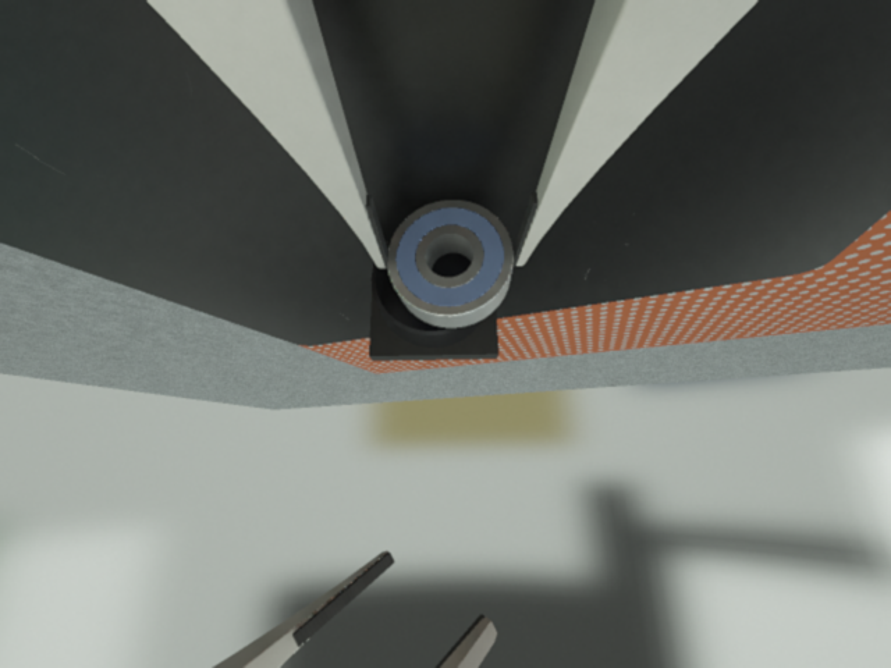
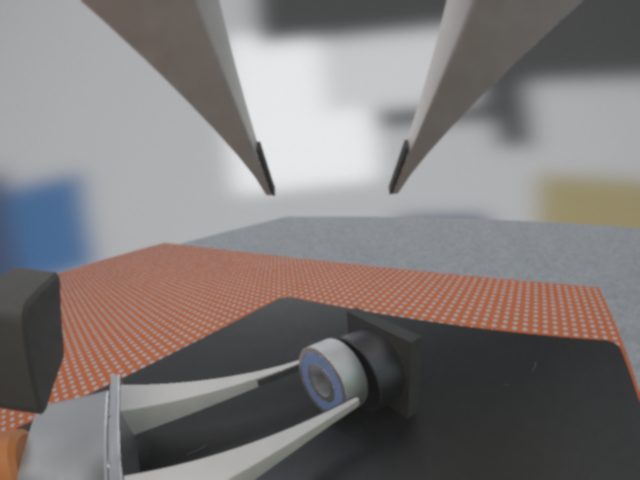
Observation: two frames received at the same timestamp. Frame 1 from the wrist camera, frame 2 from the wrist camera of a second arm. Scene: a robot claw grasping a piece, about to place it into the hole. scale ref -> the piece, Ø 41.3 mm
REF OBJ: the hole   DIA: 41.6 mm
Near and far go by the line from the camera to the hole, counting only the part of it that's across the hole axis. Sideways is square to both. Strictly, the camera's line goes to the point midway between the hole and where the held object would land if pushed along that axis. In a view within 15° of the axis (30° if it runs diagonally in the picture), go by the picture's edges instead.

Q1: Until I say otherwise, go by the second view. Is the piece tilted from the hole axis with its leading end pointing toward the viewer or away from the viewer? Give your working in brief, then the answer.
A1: Leading end at (340, 373)
10 mm back along its center line: (326, 380)
If it were straight, that would be at (325, 380)
The difference has a component of 0.8 px toward the viewer
At about 0.72 px/mm, that's 0.8 / 0.72 = 1.1 mm
Its rear end leans asin(1.1 / 10) = 6° that way, so its leading end points away from the viewer
Final answer: away
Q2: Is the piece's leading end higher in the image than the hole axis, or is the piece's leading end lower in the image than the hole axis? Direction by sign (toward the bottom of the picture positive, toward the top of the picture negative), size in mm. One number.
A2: -4.8
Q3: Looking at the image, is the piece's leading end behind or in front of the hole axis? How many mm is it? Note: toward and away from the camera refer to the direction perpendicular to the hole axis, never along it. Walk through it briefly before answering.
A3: The second view: leading end at (340, 373), hole at (353, 376)
The first view: leading end at (452, 272), hole at (432, 277)
Let g be the gap along the axis, d the offset away from the second view's camera, and s the offset downward in the second view
s ≈ -4.8 mm
In the second view it looks 5.3 mm out along the axis: 0.89 g + 0.46 d + 0.01 s = 5.3
In the first view it looks 7.5 mm across the axis (right is positive): 0.79 d - 0.62 s = 7.5
Solving: g = 3.0 mm, d = 5.7 mm
Final answer: 5.7 mm behind
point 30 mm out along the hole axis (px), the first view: (428, 231)
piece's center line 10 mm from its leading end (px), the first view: (450, 260)
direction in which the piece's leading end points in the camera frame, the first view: [0.09, 0.25, 0.96]
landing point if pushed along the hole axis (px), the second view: (345, 371)
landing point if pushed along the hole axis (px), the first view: (452, 276)
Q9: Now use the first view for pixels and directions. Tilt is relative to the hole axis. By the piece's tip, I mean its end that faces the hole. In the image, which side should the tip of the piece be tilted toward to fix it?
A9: Left
